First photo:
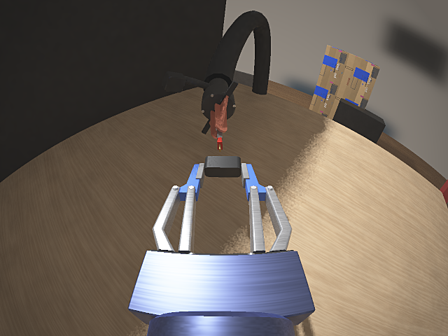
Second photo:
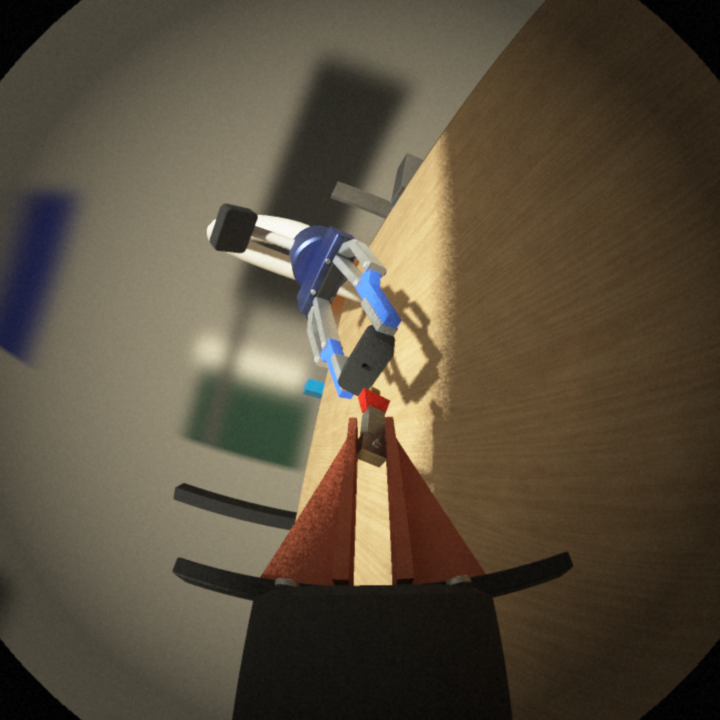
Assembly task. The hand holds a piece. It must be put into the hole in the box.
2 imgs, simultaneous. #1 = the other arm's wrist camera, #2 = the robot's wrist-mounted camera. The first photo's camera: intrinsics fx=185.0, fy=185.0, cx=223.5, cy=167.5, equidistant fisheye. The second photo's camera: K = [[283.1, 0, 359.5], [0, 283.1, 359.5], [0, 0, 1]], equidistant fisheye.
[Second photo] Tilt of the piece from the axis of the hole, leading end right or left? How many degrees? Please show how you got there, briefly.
Leading end at [374, 389]
30 mm back along its center line: [372, 428]
If it were straight, that would be at [367, 429]
The difference has a component of 5.1 px right
At about 2.37 px/mm, that's 5.1 / 2.37 = 2.2 mm
Its rear end leans asin(2.2 / 30) = 4° that way, so its leading end points left
Answer: 4° left

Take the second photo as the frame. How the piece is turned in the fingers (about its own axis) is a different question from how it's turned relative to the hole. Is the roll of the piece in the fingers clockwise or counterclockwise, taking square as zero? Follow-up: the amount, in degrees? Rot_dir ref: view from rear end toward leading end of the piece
31° clockwise

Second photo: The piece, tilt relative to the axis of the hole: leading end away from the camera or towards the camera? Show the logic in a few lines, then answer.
If it were straight, the piece would be seen about 35° from end-on
It's seen about 33° from end-on
Its rear end leans 35 - 33 = 2° towards the camera, so its leading end points away from the camera
Answer: Away

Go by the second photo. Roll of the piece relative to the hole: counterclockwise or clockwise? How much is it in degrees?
0°
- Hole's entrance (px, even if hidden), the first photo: [222, 161]
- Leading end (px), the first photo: [220, 150]
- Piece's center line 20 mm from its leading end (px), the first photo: [219, 139]
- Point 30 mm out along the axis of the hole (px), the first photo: [222, 143]
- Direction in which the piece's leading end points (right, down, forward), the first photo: [0.03, 0.78, -0.62]
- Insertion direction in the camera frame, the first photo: [-0.02, 0.81, -0.58]
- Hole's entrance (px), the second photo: [367, 367]
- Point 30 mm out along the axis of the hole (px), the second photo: [359, 397]
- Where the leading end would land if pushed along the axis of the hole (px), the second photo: [378, 367]
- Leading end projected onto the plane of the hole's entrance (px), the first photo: [219, 164]

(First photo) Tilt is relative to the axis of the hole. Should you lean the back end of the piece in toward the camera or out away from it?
toward
